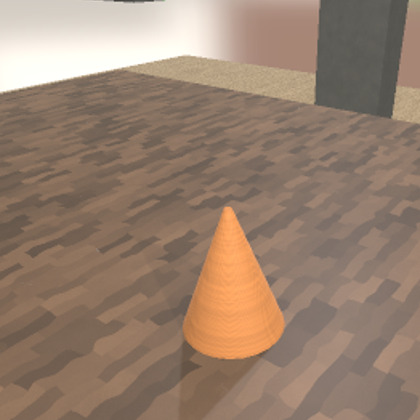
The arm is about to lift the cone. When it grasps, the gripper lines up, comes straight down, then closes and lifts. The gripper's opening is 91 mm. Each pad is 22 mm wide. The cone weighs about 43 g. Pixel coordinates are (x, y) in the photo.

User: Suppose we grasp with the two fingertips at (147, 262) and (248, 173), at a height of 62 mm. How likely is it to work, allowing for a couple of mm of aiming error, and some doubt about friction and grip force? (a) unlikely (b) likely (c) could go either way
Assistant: c
